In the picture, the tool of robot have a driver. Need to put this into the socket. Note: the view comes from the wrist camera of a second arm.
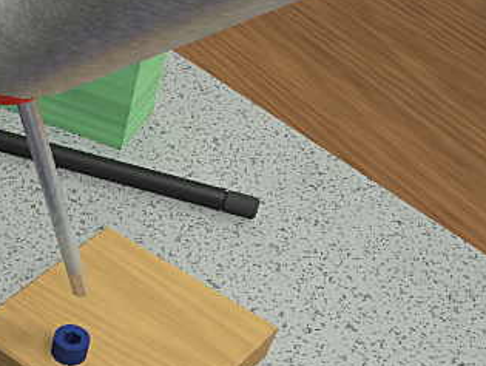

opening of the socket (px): [72, 337]
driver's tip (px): [81, 291]
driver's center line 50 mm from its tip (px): [45, 168]
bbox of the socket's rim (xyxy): [63, 331, 80, 343]
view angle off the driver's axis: 37°
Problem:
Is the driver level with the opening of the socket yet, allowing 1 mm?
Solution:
no
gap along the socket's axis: 17.7 mm
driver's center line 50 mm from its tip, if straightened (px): [114, 137]
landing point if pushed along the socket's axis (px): [71, 336]
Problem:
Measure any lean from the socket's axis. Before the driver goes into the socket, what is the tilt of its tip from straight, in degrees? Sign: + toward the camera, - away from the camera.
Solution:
-14°
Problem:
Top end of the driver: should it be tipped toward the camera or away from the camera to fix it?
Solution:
away
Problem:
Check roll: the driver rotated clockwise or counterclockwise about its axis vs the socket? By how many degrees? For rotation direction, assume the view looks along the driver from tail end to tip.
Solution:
Can't tell exactly from this view: probably between 30° clockwise and 3° counterclockwise. A closer look or another angle would help.
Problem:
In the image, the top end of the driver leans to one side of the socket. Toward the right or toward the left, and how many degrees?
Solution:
Toward the left, 16°
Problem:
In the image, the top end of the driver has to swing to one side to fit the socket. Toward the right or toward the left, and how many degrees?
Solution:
Toward the right, 16°
